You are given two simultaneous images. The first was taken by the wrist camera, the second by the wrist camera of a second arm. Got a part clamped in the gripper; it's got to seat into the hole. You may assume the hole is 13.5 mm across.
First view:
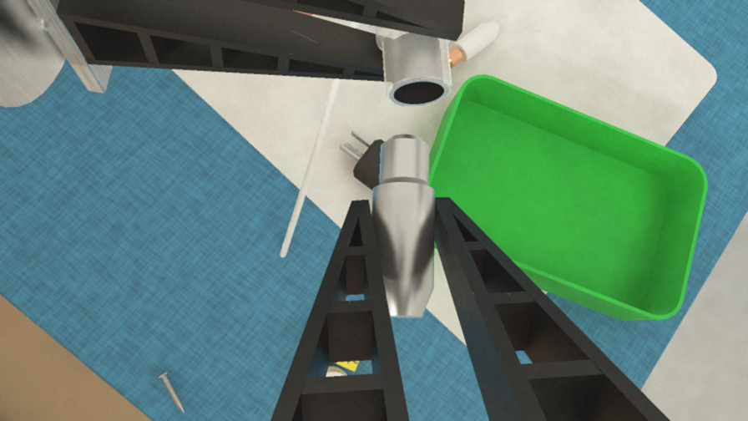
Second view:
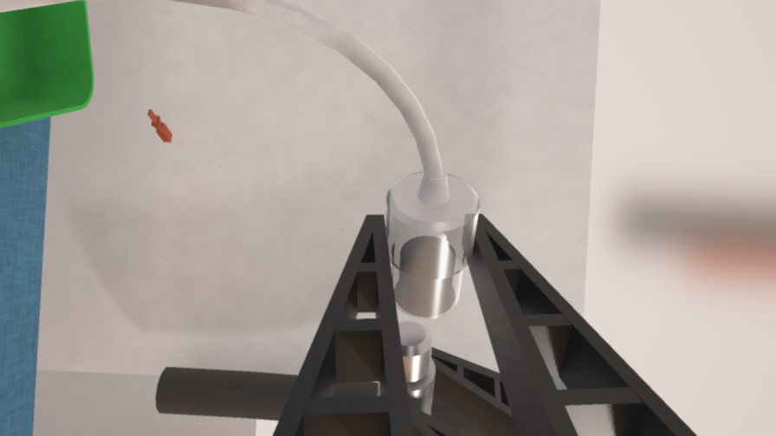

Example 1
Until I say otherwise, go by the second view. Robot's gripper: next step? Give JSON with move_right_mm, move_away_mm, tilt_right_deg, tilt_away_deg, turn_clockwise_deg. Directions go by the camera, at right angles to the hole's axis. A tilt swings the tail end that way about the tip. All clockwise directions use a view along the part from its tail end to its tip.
{"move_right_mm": 3.2, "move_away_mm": 4.1, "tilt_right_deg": 0, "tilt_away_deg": 6, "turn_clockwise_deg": 0}
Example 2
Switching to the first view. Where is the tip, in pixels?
[405, 140]
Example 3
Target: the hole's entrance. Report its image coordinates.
[418, 93]
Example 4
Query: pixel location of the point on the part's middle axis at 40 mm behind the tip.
[400, 292]
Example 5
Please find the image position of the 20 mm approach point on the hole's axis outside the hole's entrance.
[424, 165]
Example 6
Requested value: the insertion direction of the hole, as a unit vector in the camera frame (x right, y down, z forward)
[-0.06, -0.97, 0.23]
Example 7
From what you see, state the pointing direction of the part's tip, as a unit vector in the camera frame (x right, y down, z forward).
[0.04, -0.97, 0.24]
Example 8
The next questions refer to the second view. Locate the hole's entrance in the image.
[424, 293]
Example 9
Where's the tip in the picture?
[409, 333]
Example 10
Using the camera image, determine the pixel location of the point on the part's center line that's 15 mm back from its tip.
[406, 370]
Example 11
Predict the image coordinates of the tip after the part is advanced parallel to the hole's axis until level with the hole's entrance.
[411, 304]
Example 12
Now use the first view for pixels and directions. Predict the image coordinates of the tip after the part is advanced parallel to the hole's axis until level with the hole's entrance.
[402, 99]
